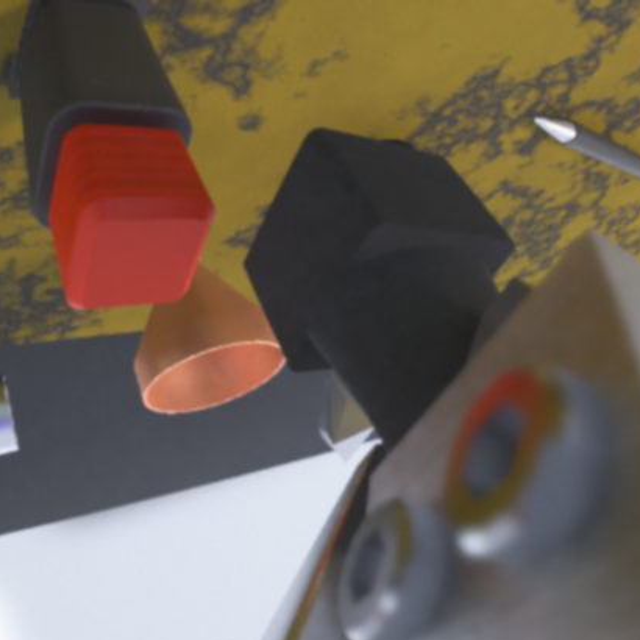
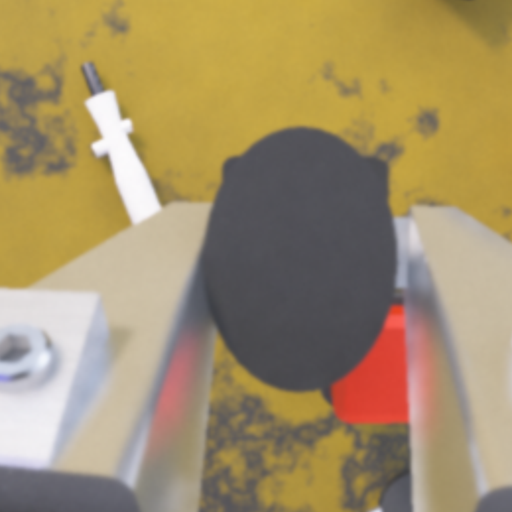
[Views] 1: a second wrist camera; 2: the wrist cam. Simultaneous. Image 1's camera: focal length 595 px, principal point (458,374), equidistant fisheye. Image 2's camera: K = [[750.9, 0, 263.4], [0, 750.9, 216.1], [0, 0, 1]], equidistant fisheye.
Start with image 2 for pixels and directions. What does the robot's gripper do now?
Tilt the held object's rear end 4 degrees up in the image, pivoting on its leading end. Move the held object 14.6 mm right and 24.0 mm down in the image. Then guide it straight on.

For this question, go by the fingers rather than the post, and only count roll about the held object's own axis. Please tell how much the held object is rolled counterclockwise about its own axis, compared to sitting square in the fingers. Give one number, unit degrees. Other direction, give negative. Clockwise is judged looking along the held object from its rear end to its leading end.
0
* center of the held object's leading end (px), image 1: (344,210)
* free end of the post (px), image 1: (142,265)
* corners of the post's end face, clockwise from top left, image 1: (98,220), (209,219), (179,301), (81,310)
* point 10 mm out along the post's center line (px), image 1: (162,319)
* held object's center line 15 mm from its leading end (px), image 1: (393,286)
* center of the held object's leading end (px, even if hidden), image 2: (305,233)
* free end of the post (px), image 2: (389,371)
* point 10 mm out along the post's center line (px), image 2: (395,382)
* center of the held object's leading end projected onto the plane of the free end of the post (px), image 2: (306,233)
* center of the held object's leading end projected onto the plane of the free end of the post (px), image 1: (327,184)
